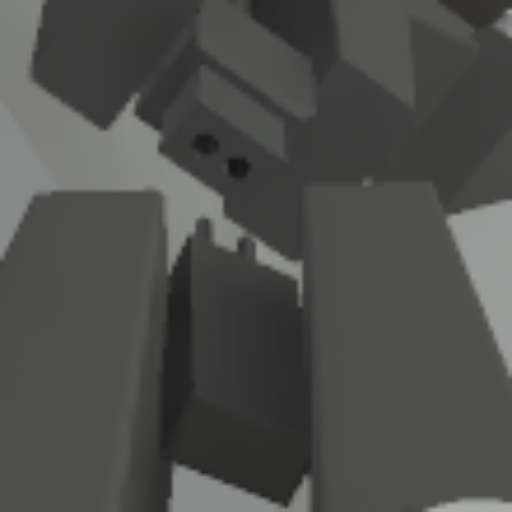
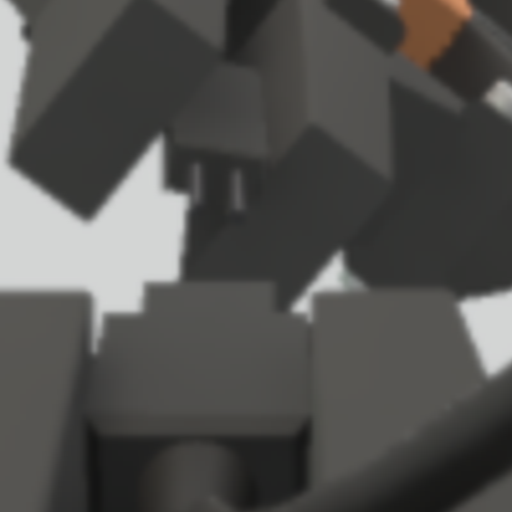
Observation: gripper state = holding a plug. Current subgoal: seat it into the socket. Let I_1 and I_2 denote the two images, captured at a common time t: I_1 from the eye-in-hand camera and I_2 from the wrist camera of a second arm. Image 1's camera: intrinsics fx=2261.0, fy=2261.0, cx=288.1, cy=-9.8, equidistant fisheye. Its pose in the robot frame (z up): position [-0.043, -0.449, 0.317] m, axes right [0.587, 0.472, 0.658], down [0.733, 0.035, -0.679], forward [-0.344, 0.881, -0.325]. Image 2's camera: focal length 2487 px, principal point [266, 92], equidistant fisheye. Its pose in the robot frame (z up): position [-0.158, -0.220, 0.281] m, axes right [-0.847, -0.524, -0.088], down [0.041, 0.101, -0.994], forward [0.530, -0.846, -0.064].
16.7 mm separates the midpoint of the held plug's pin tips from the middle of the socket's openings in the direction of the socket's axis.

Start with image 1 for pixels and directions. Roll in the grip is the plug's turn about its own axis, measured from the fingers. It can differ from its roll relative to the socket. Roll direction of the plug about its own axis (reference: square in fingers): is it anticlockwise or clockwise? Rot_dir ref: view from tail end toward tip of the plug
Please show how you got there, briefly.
Across its tip, its midline runs from [196, 222] to [253, 246]
Square in the fingers, that would run from [193, 235] to [256, 233]
So it's rolled about 27° clockwise
Final answer: clockwise
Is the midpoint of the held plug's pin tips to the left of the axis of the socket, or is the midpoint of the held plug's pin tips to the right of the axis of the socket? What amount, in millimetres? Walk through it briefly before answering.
Tip at [225, 234], socket at [221, 157]
Gap along the axis ≈ 16.7 mm
Pushed straight in, it lands at [230, 145]
Its miss has a component of 7.9 px to the right
Scale that way ≈ 16.05 px/mm
Offset = 7.9 / 16.05 = 0.5 mm
Final answer: 0.5 mm right
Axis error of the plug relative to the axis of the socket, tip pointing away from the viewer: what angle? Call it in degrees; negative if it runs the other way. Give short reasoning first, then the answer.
If it were straight, the plug would be seen about 19° from end-on
It's seen about 19° from end-on
Its tail end leans 19 - 19 = 0°
Final answer: 0
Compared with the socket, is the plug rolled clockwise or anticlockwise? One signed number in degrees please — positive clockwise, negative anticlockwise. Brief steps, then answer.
Across its tip, its midline runs from [196, 222] to [253, 246]
Matched to the socket, that would run from [199, 216] to [250, 251]
So it's rolled about 11° anticlockwise
Final answer: -11
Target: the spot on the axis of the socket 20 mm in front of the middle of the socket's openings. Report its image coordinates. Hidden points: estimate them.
[214, 267]
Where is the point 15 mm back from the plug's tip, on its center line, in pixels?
[232, 333]
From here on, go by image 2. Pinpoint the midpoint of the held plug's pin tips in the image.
[216, 213]
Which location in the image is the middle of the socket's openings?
[209, 319]
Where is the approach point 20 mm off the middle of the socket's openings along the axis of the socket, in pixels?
[217, 213]
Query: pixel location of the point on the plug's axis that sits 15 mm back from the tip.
[213, 141]
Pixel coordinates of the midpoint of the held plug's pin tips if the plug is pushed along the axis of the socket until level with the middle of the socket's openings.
[209, 303]
